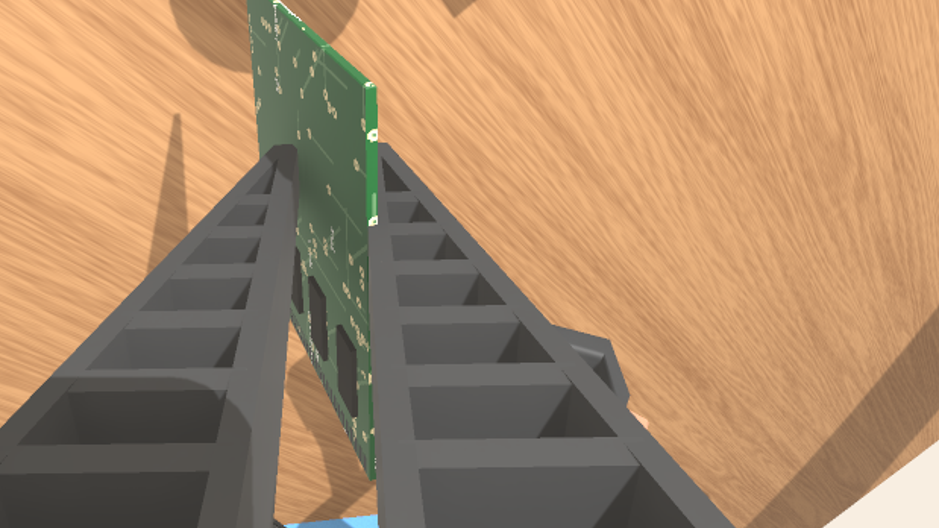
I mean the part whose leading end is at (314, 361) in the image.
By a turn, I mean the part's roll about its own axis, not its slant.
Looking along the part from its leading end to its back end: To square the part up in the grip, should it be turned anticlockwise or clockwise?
Anticlockwise

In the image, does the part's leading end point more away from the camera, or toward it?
Away

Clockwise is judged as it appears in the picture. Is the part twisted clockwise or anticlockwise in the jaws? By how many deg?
Anticlockwise, 21°

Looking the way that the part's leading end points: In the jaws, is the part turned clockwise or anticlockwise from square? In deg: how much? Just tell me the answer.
Anticlockwise, 21°
